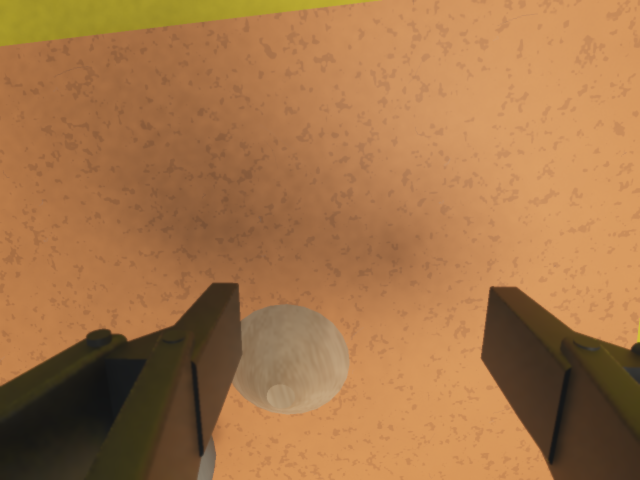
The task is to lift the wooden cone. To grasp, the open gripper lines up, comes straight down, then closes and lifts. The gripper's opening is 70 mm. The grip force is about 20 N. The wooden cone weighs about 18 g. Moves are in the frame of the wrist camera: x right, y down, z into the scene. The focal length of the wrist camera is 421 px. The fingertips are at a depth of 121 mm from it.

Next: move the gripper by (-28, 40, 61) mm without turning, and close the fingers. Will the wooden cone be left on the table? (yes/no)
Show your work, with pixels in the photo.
Open fingertips: (204, 384) and (365, 387)
Their height above the table: 19 mm
Way in: clear.
The fingers overlap it by 7 mm from their tips.
They meet a corner or a slope.
That's too steep for friction to hold.
Answer: yes
